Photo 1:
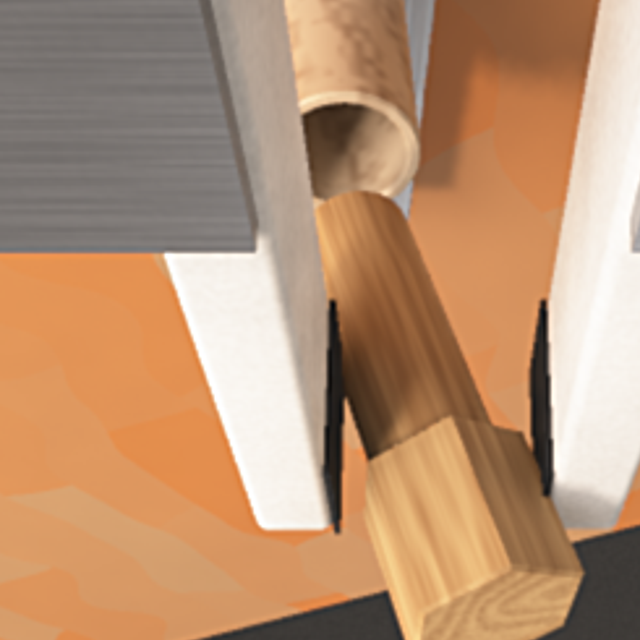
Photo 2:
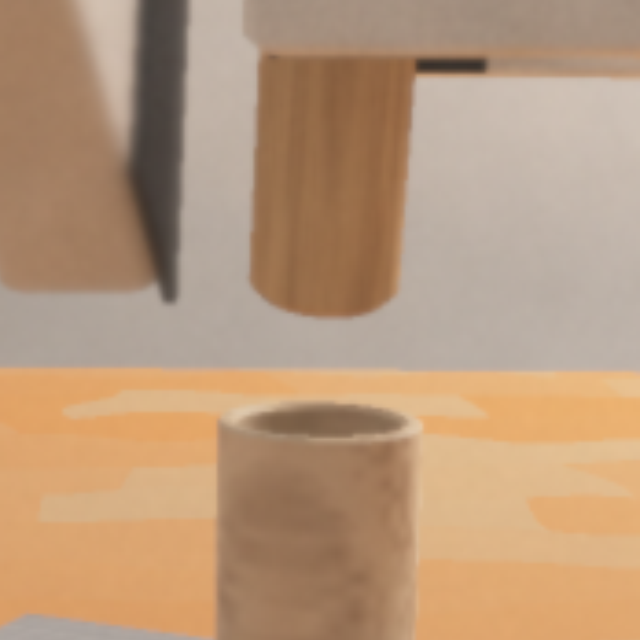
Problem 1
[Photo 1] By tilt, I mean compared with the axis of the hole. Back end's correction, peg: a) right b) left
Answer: b

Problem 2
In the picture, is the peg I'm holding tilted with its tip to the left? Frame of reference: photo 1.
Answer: Yes

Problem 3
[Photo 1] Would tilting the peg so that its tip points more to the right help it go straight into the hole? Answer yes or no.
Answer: yes

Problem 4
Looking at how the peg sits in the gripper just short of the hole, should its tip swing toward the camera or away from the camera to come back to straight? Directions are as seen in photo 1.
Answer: Its tip should swing 6° toward the camera.

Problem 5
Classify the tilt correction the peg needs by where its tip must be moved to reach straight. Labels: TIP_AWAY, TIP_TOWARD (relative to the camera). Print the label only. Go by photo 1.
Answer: TIP_TOWARD

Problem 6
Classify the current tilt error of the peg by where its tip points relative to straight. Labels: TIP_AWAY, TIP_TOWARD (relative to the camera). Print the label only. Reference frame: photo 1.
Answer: TIP_AWAY
